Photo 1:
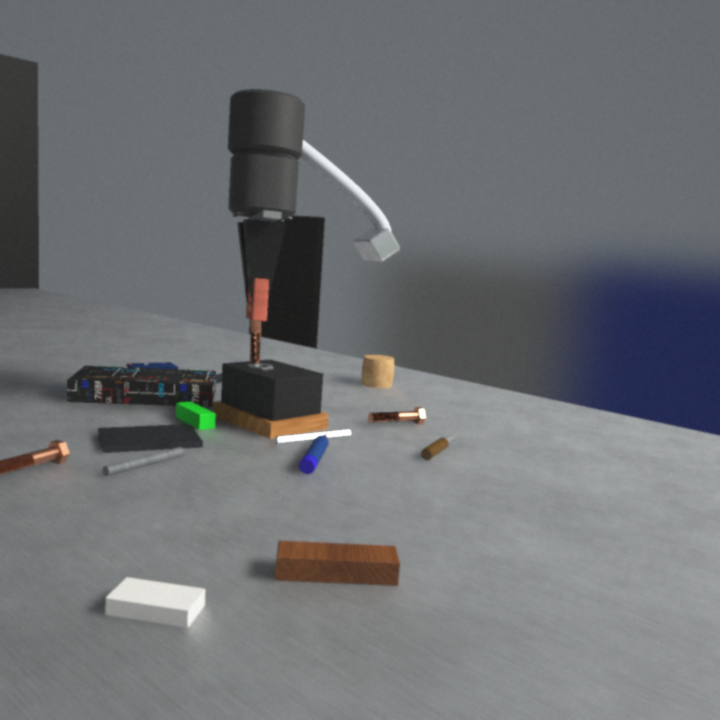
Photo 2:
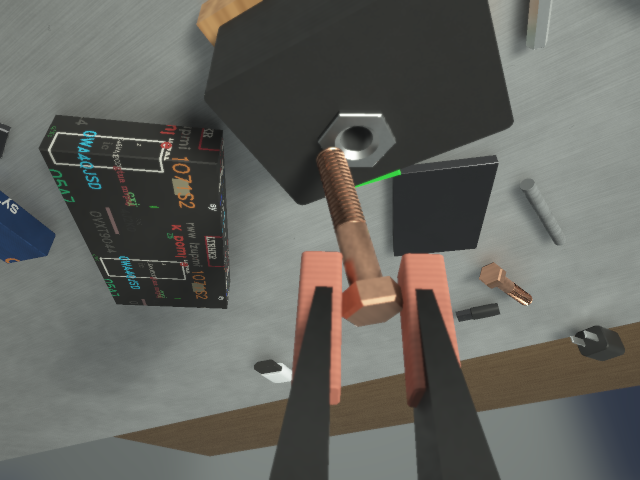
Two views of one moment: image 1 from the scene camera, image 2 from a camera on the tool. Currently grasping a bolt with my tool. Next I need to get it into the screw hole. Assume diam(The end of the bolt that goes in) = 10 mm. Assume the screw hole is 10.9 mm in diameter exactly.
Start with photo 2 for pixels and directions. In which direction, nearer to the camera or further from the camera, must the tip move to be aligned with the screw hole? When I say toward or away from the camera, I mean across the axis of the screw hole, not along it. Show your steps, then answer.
Photo 2: tip at [330, 157], screw hole at [357, 143]
Photo 1: tip at [254, 361], screw hole at [260, 365]
Let g be the gap along the axis, d the offset away from photo 2's camera, and s the offset to the right in photo 2
s ≈ -9.2 mm
In photo 2 it looks 3.5 mm out along the axis: 0.67 g + 0.74 d + 0.03 s = 3.5
In photo 1 it looks 3.4 mm out along the axis: 0.98 g - 0.05 d - 0.18 s = 3.4
Solving: g = 1.9 mm, d = 3.3 mm
=> nearer
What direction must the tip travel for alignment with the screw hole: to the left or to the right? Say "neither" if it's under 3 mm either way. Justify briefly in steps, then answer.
Tip at [330, 157], screw hole at [357, 143]
Gap along the axis ≈ 2.0 mm
Pushed straight in, it lands at [330, 153]
Its miss has a component of 27.7 px to the left
Scale that way ≈ 3.01 px/mm
Offset = 27.7 / 3.01 = 9.2 mm
=> right
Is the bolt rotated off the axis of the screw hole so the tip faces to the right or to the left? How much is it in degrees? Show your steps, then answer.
Tip at [330, 157]
50 mm back along its center line: [368, 289]
If it were straight, that would be at [337, 287]
The difference has a component of 30.1 px to the right
At about 3.72 px/mm, that's 30.1 / 3.72 = 8.1 mm
Its back end leans asin(8.1 / 50) = 9° that way, so its tip points to the left
=> left, 9°
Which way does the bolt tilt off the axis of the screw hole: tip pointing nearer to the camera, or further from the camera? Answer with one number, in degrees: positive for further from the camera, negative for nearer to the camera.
-4
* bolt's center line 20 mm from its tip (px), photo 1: [255, 341]
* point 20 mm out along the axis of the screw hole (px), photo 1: [261, 344]
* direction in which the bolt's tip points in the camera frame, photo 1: [-0.07, 0.94, 0.34]
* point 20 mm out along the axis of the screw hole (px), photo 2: [362, 187]
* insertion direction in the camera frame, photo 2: [-0.03, -0.81, 0.59]
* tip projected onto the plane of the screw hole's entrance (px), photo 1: [254, 363]
